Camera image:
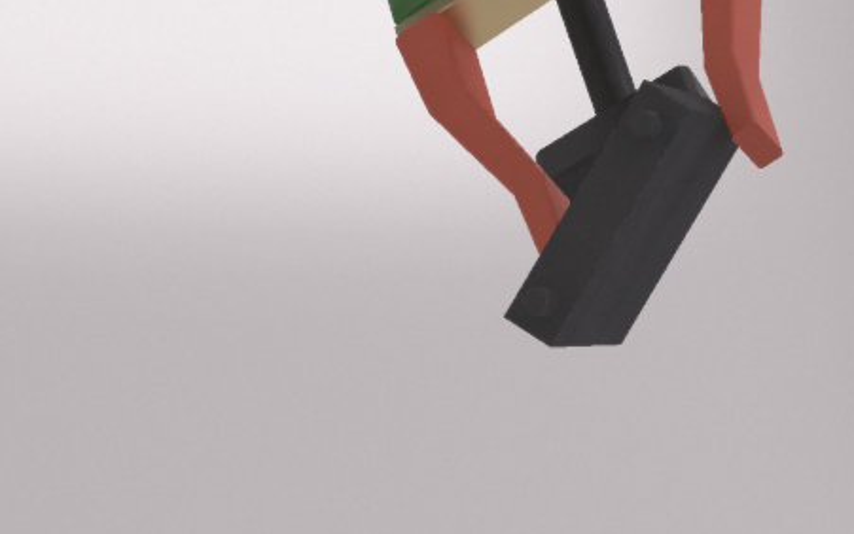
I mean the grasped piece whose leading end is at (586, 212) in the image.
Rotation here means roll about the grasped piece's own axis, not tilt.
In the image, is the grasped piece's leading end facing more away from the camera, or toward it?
toward

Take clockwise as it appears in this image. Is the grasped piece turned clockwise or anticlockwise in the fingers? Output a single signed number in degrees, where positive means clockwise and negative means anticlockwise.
-27

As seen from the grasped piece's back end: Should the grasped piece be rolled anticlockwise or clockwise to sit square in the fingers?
anticlockwise
